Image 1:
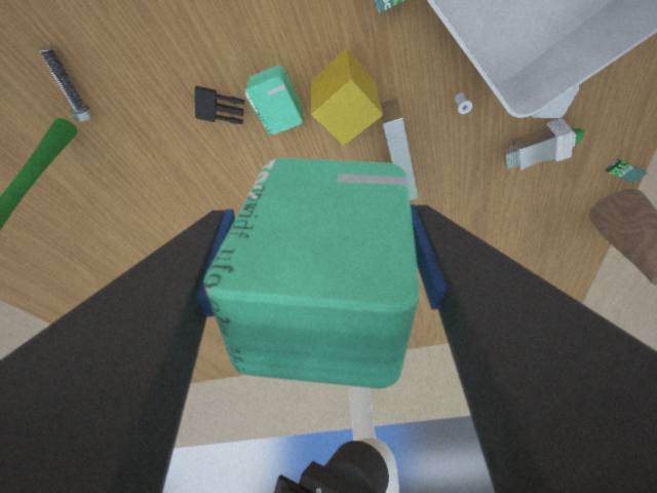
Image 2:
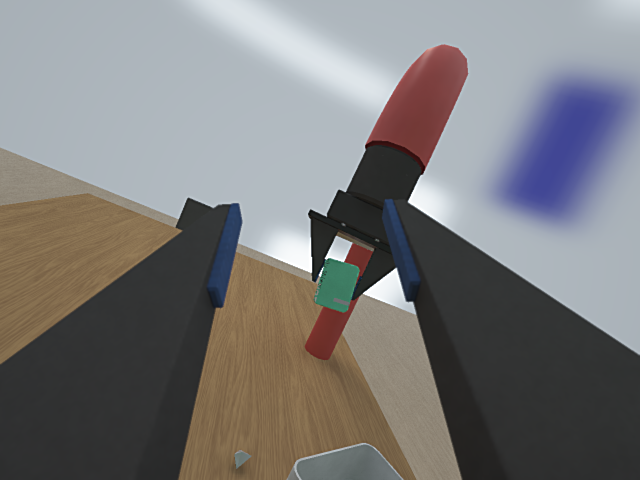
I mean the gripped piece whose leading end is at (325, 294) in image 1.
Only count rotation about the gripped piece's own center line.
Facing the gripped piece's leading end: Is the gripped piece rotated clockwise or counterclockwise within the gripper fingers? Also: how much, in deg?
counterclockwise, 8 deg

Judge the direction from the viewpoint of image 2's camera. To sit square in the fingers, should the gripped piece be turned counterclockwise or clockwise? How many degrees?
clockwise, 8 deg

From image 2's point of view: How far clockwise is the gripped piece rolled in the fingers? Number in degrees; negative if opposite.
-8
